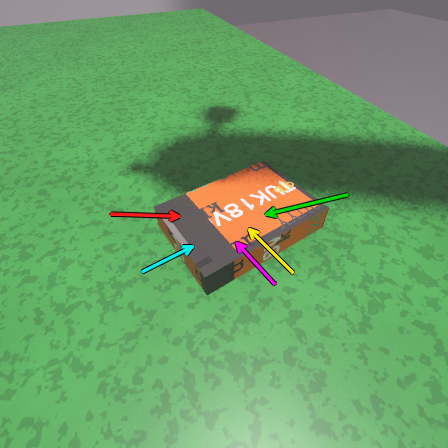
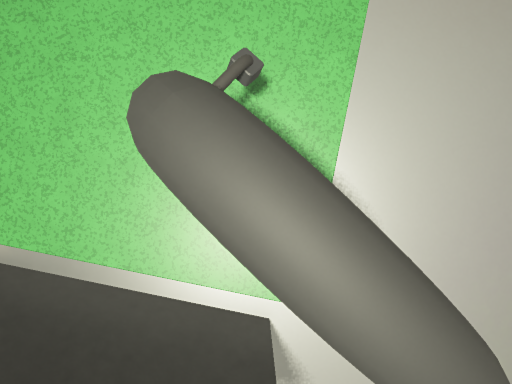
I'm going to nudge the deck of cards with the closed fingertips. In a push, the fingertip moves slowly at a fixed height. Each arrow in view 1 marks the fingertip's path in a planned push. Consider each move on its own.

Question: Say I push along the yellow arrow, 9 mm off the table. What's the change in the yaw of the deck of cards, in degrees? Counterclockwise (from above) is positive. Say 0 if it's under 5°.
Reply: 0

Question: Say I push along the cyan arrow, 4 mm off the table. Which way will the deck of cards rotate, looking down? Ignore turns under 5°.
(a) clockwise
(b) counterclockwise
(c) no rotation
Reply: c

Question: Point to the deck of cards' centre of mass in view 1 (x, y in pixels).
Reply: [240, 217]

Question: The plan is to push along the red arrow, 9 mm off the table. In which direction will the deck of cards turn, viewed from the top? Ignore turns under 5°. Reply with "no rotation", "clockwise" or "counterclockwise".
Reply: no rotation
